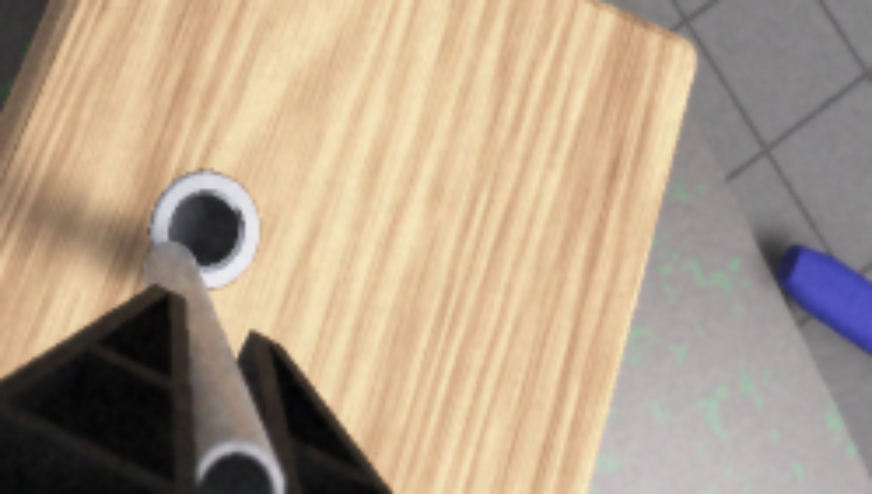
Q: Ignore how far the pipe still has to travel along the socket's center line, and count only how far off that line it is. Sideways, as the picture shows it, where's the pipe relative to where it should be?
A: Too far left
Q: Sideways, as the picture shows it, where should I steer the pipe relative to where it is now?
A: Further right
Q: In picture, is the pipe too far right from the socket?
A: No
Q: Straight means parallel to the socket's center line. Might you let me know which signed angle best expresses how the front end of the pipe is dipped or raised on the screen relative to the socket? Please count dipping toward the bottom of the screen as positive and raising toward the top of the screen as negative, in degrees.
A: -5°
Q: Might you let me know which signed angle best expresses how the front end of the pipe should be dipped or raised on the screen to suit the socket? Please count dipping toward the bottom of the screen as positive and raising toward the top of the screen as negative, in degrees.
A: +5°
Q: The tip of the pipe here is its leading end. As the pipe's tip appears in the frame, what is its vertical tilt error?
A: Tip tilted up
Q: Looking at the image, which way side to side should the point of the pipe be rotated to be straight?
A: Left
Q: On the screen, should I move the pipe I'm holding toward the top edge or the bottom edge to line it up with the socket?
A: top
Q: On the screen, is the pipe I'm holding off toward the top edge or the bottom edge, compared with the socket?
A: bottom
